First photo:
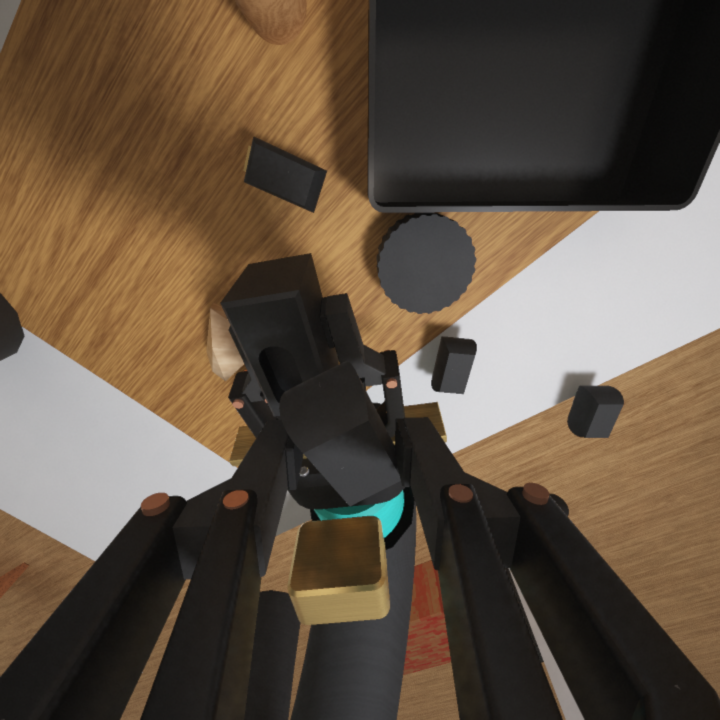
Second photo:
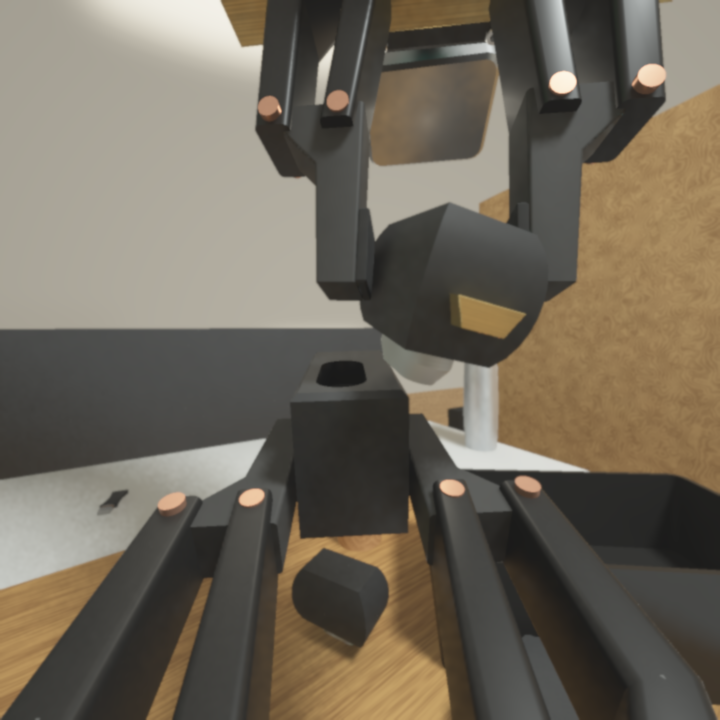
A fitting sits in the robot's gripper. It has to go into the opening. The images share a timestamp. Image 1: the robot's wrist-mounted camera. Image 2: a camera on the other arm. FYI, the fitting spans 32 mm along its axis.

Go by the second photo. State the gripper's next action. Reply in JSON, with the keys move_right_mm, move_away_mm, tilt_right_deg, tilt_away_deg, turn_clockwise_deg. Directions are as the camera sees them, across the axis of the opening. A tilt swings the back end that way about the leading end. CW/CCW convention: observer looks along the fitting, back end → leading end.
{"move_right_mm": -15.8, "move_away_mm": 6.5, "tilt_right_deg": -16, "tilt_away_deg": 1, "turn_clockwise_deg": 11}
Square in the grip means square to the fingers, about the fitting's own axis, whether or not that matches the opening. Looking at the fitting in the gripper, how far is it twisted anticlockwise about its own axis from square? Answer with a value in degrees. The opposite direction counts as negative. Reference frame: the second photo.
21.7
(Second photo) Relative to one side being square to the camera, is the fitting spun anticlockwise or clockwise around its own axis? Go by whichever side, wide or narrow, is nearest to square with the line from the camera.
Anticlockwise
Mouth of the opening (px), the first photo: (284, 379)
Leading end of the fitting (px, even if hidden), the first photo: (332, 393)
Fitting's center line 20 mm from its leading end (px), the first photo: (346, 435)
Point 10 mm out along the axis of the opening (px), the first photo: (278, 399)
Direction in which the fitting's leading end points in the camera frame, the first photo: [-0.29, -0.56, 0.78]
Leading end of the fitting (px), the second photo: (406, 370)
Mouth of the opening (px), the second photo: (341, 371)
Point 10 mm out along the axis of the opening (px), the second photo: (340, 332)
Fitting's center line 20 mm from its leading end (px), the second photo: (432, 285)
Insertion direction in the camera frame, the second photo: [0.03, 0.98, 0.21]
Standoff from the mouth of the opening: 2 mm
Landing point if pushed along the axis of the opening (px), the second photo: (406, 377)
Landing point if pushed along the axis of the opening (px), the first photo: (332, 389)
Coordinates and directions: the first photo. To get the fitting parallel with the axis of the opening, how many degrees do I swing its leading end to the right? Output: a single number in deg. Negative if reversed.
15.6
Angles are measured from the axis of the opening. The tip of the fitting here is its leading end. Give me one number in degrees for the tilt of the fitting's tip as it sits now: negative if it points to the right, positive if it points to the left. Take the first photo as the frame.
+15.6°
